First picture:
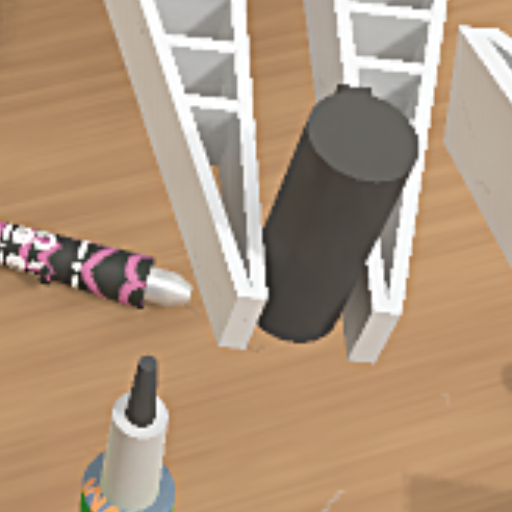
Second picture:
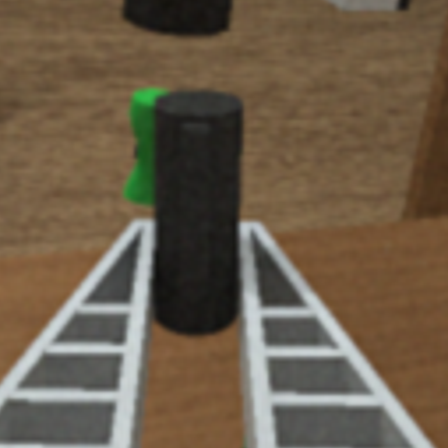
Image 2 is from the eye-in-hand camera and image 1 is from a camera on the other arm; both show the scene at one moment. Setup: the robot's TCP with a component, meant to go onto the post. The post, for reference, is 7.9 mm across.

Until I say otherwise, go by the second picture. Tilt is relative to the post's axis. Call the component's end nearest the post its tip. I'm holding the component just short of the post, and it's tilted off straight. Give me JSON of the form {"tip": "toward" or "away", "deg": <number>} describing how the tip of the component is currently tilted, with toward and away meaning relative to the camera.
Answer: {"tip": "toward", "deg": 4}
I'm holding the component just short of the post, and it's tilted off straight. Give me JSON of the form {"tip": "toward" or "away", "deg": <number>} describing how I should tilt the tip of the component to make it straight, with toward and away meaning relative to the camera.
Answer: {"tip": "away", "deg": 4}
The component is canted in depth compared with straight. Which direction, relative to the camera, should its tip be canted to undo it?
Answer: Away from the camera
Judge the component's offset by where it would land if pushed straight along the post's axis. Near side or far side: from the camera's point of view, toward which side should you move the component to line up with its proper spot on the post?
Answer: Far side
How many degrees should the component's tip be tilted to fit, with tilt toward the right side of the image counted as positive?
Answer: -6°
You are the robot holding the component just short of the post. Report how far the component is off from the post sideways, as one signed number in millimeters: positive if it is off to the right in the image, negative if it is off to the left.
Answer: -16.8 mm
